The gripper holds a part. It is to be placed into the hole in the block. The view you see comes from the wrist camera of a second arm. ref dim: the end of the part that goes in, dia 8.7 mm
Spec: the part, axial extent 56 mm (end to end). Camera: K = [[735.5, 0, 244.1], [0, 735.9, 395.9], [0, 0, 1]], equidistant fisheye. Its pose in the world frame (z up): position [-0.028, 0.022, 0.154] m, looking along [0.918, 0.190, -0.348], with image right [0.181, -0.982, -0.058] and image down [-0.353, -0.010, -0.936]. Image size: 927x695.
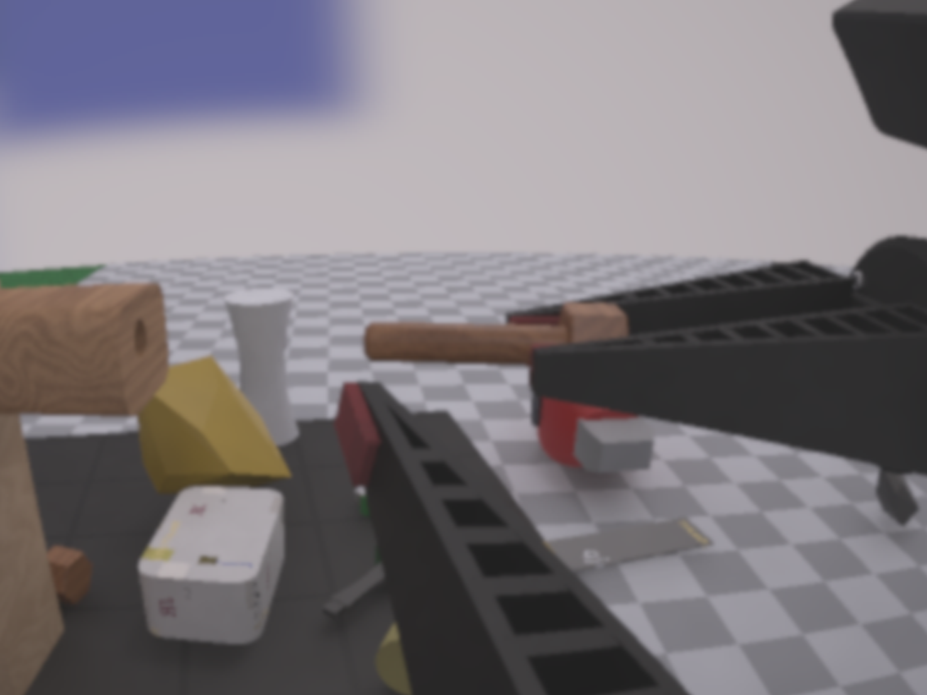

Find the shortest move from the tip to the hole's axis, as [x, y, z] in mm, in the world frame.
[5.0, 0.0, -0.5]

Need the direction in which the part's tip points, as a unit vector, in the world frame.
[0.05, 1.00, 0.00]

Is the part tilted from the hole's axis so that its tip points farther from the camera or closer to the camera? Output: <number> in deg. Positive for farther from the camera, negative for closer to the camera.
+3.0

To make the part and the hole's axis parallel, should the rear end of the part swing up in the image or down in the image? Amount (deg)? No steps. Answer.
1.0° up

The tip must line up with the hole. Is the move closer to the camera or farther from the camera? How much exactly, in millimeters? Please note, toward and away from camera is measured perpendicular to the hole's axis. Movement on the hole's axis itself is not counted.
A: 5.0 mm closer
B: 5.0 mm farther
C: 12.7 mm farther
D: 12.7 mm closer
B

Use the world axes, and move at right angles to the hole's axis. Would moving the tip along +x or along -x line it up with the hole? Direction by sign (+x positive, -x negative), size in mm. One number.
+5.0

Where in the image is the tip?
(364, 341)

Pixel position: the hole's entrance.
(140, 338)

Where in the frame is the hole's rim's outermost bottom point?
(140, 357)

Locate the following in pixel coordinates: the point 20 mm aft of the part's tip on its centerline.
(457, 343)

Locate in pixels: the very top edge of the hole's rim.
(140, 319)

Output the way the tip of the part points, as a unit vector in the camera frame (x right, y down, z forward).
[-0.97, -0.03, 0.24]

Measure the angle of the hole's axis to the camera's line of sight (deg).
71.0

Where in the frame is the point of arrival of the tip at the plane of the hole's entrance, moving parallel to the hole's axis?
(133, 342)
